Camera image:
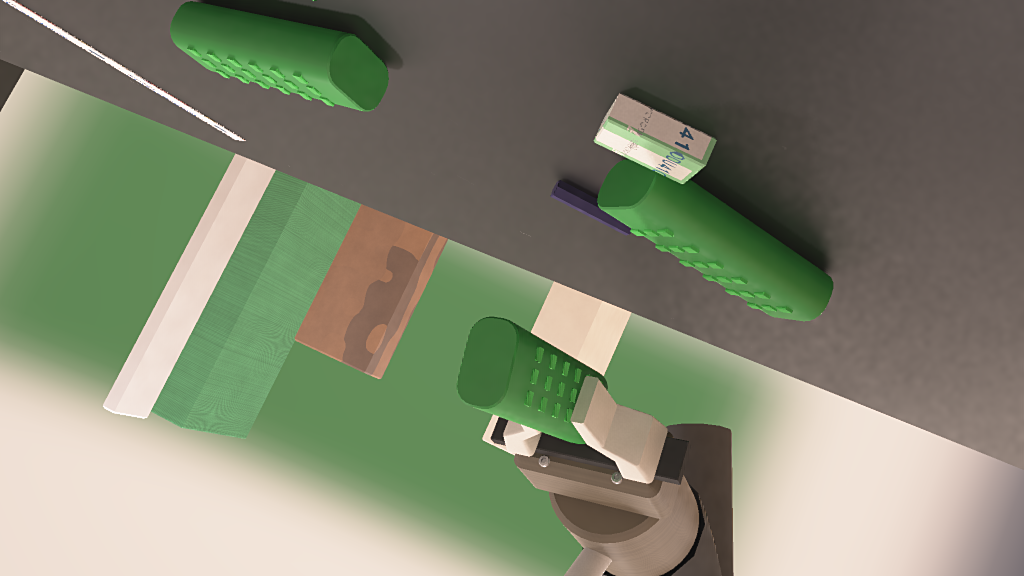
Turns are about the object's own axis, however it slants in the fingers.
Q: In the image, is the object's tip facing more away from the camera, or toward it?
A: toward
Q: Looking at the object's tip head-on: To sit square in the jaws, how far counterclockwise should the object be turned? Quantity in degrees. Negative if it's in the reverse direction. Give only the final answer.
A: 0.0
